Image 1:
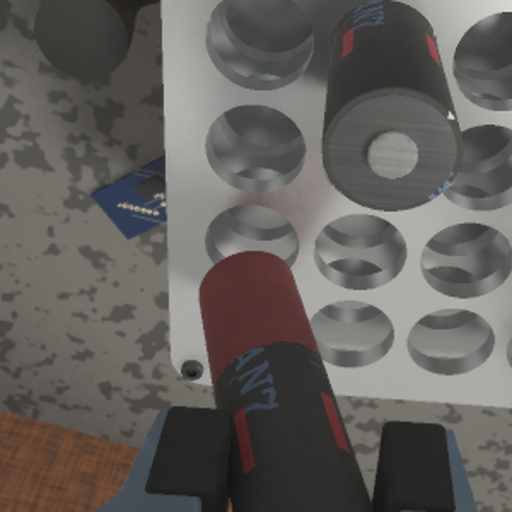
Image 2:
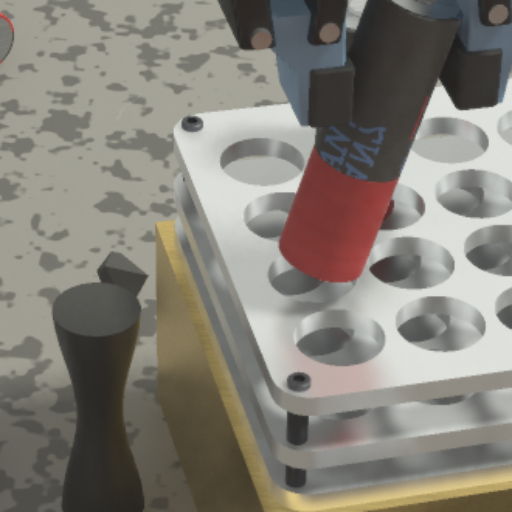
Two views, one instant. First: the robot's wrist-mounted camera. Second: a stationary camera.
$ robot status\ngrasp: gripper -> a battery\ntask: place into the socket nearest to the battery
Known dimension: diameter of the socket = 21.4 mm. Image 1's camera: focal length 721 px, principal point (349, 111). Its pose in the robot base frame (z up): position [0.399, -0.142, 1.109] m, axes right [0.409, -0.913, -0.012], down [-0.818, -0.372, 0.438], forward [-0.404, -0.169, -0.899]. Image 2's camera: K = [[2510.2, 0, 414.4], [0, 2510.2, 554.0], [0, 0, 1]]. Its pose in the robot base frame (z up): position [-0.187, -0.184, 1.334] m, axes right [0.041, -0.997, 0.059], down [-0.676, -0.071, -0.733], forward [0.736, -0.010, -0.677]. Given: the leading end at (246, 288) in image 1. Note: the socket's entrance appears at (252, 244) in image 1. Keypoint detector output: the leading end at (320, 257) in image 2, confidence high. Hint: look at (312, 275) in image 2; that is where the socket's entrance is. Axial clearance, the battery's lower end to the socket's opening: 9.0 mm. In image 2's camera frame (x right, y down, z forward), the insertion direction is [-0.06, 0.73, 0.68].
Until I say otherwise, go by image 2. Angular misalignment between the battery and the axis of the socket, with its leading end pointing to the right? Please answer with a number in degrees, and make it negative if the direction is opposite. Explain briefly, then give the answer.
Leading end at (320, 257)
50 mm back along its center line: (389, 74)
If it were straight, that would be at (327, 74)
The difference has a component of 62.2 px to the right
At about 4.48 px/mm, that's 62.2 / 4.48 = 13.9 mm
Its back end leans asin(13.9 / 50) = 16° that way, so its leading end points to the left
Final answer: -16
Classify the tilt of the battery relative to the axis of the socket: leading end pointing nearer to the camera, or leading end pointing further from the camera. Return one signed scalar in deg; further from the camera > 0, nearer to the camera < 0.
-6
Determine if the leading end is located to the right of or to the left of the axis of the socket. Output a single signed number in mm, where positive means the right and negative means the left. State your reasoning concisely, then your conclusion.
Leading end at (320, 257), socket at (312, 275)
Gap along the axis ≈ 9.0 mm
Pushed straight in, it lands at (318, 288)
Its miss has a component of 7.0 px to the right
Scale that way ≈ 4.19 px/mm
Offset = 7.0 / 4.19 = 1.7 mm
Final answer: 1.7
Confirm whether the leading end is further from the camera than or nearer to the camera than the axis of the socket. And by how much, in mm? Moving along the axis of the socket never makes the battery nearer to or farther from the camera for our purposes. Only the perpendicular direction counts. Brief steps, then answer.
Image 2: leading end at (320, 257), socket at (312, 275)
Image 1: leading end at (246, 288), socket at (252, 244)
Let g be the gap along the axis, d the offset away from image 2's camera, and s the offset to the right in image 2
s ≈ 1.7 mm
In image 2 it looks 4.2 mm out along the axis: 0.8 g + 0.59 d = 4.2
In image 1 it looks 9.6 mm out along the axis: 0.6 g - 0.79 d + 0.11 s = 9.6
Solving: g = 9.0 mm, d = -5.1 mm
Final answer: 5.1 mm nearer
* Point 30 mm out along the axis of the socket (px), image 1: (231, 339)
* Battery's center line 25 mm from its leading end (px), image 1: (267, 373)
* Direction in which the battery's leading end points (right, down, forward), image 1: [-0.28, -0.43, 0.86]
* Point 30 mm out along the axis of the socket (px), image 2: (316, 170)
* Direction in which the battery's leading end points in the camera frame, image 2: [-0.33, 0.76, 0.56]
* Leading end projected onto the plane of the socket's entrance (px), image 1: (252, 263)
